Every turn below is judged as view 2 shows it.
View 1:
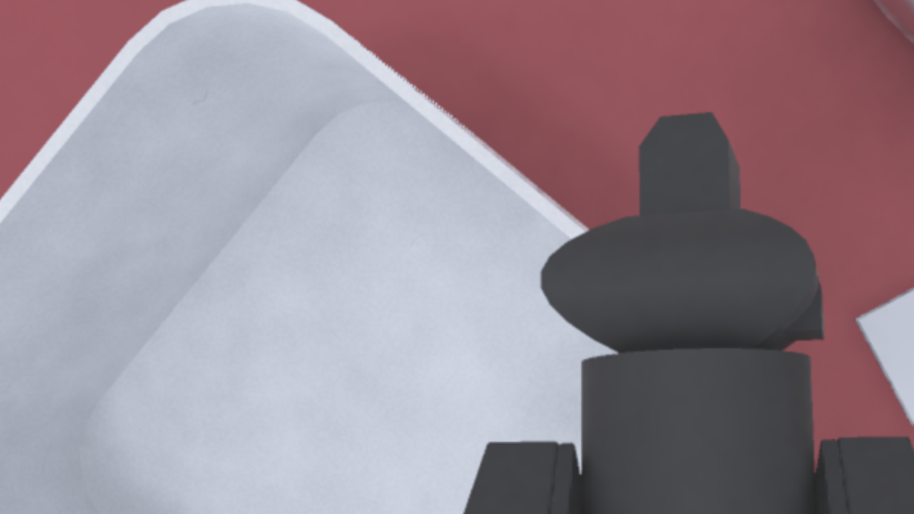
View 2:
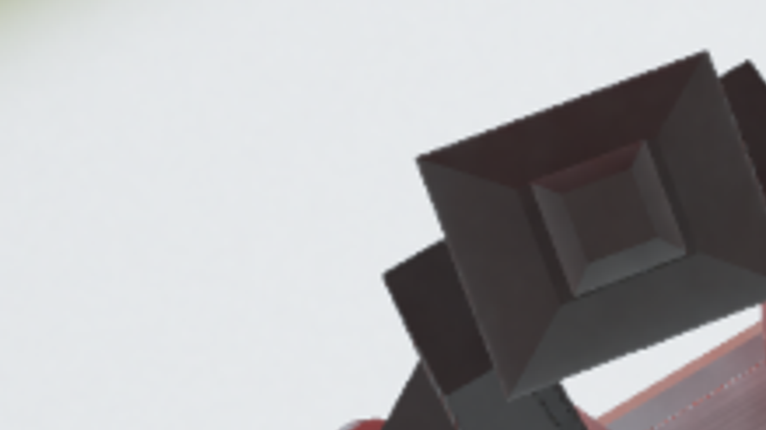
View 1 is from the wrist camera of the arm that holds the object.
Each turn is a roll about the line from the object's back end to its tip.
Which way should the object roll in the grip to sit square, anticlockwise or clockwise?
anticlockwise

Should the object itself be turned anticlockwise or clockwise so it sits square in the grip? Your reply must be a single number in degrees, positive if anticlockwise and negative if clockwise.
9.9
